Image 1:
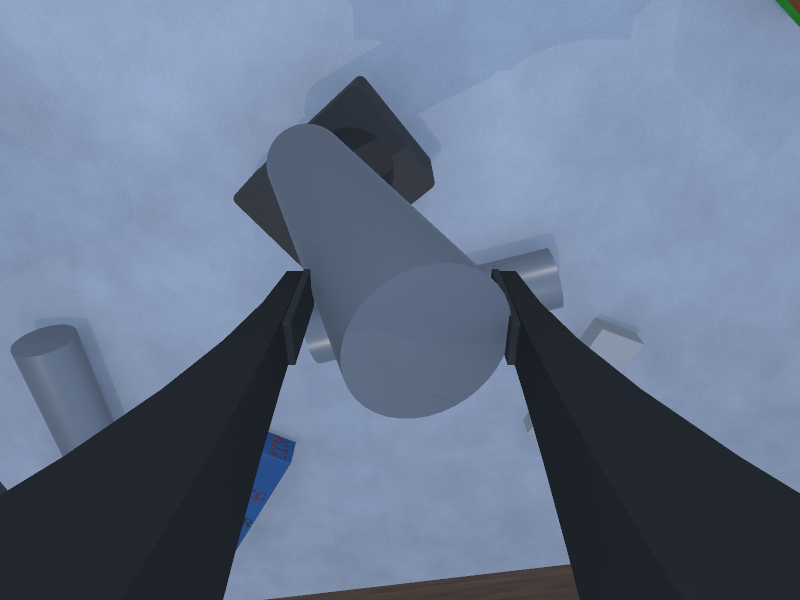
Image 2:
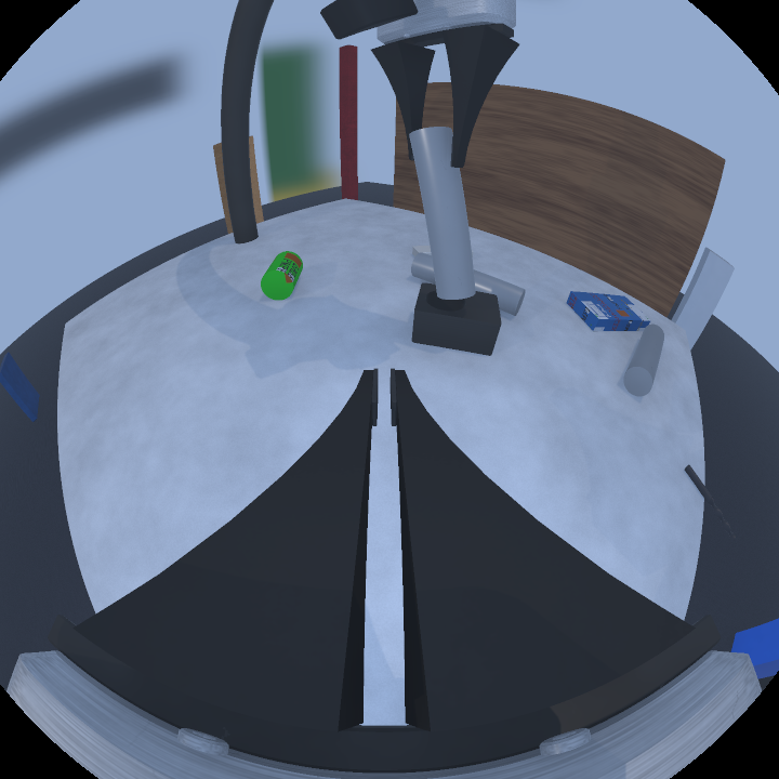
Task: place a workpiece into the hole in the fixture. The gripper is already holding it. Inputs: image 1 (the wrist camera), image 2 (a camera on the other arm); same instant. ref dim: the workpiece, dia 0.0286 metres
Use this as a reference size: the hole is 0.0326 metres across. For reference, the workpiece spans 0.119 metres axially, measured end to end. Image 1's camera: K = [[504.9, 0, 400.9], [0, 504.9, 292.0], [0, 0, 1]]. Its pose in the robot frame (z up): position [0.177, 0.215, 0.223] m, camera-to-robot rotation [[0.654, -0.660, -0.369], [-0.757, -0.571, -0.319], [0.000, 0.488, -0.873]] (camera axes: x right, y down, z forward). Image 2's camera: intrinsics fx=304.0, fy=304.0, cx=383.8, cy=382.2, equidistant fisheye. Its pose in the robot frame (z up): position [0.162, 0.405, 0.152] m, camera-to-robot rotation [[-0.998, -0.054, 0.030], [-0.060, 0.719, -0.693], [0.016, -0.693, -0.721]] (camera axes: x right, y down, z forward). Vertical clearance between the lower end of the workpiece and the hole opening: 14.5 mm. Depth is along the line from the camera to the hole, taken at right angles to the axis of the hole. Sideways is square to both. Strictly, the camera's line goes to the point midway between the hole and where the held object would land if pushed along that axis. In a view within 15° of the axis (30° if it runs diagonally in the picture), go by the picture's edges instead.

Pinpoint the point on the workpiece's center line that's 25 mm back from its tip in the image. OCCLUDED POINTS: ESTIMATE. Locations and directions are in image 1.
(321, 184)
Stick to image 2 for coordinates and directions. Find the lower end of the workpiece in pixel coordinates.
(456, 293)
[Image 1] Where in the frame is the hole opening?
(351, 171)
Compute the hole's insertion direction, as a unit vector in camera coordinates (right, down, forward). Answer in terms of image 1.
[0.00, -0.49, 0.87]
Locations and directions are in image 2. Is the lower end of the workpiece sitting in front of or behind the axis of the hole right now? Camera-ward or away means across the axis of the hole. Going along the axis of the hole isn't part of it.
in front
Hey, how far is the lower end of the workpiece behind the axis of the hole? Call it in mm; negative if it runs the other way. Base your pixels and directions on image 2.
-13.2
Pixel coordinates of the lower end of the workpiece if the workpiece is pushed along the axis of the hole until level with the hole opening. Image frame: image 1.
(314, 155)
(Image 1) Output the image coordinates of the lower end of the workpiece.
(308, 165)
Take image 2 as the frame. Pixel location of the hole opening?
(445, 300)
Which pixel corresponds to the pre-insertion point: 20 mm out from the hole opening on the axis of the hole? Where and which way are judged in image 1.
(346, 186)
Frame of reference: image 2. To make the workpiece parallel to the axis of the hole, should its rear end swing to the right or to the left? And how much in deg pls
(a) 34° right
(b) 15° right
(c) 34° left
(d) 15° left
b
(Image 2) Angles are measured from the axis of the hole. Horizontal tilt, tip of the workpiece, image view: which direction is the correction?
Left
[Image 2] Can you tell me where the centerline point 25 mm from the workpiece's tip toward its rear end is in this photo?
(452, 260)
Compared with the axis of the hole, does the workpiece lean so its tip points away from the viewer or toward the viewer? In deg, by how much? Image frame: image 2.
11° toward
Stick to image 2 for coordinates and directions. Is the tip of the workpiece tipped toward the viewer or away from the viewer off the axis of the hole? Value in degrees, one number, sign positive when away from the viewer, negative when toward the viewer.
-11
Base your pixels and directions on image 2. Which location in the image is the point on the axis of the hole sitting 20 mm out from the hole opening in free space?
(449, 277)
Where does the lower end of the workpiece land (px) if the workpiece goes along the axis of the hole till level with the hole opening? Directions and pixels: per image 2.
(453, 310)
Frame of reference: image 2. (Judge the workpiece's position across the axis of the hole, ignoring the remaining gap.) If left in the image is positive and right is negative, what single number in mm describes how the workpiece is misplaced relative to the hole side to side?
-7.3 mm
